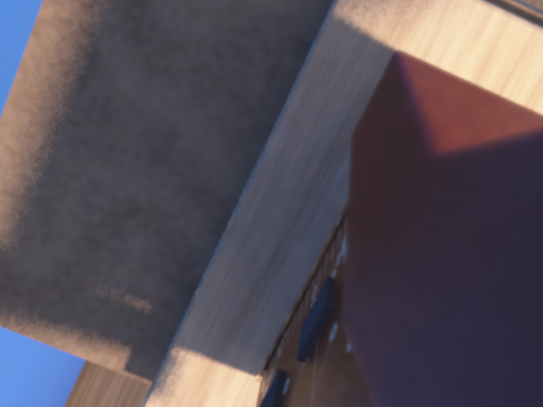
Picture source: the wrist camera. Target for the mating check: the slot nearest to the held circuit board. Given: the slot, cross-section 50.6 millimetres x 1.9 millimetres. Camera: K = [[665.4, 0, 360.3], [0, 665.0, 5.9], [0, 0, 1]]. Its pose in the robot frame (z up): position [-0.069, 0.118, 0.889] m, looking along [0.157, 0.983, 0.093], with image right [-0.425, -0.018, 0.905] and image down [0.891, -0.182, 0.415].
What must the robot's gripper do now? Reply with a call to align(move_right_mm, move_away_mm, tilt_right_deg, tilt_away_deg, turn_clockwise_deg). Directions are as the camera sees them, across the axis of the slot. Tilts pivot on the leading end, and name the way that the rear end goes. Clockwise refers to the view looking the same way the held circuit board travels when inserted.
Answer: align(-0.1, 0.0, 0, 0, 0)
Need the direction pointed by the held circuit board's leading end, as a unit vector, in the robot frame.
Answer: [-0.07, 1.00, 0.00]
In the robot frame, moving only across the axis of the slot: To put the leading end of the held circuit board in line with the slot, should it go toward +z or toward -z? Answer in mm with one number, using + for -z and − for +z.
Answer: 0.1
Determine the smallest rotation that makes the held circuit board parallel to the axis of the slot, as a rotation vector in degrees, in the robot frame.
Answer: [0, 0, 0]
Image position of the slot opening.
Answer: (342, 235)
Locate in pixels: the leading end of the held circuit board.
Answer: (343, 235)
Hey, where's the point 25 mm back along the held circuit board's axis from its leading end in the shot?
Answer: (333, 390)
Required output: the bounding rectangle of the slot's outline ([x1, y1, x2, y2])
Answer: [259, 66, 436, 382]
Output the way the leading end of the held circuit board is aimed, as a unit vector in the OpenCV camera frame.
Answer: [0.01, -0.24, 0.97]
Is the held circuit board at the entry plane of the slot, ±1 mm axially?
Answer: yes
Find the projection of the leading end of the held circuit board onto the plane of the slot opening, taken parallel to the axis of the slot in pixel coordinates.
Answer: (343, 235)
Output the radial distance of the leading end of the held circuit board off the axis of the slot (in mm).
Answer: 0.1 mm
